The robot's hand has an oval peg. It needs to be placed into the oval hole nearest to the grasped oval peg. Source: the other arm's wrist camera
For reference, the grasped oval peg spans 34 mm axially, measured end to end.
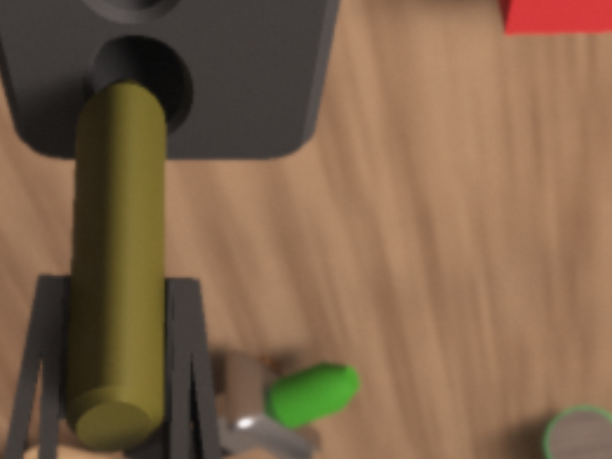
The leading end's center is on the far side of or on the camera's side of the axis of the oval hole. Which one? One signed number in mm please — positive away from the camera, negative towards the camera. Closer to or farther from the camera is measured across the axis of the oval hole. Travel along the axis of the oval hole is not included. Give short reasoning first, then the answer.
Leading end at (120, 123), oval hole at (138, 92)
Gap along the axis ≈ 1.7 mm
Pushed straight in, it lands at (121, 109)
Its miss has a component of 17.8 px away from the camera
Scale that way ≈ 3.54 px/mm
Offset = 17.8 / 3.54 = 5.0 mm
Answer: 5.0
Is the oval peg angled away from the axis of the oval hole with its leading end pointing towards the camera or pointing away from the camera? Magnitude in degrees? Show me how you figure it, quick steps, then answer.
If it were straight, the oval peg would be seen about 67° from end-on
It's seen about 67° from end-on
Its tail end leans 67 - 67 = 0°
Answer: 0°
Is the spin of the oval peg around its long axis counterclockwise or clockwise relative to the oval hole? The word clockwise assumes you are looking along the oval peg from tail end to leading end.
Clockwise
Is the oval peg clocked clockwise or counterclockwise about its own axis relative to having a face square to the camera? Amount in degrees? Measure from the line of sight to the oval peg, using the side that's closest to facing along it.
2° clockwise
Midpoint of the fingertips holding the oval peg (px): (117, 276)
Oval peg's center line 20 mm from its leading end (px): (116, 294)
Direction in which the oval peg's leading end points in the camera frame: [0.00, -0.87, 0.49]
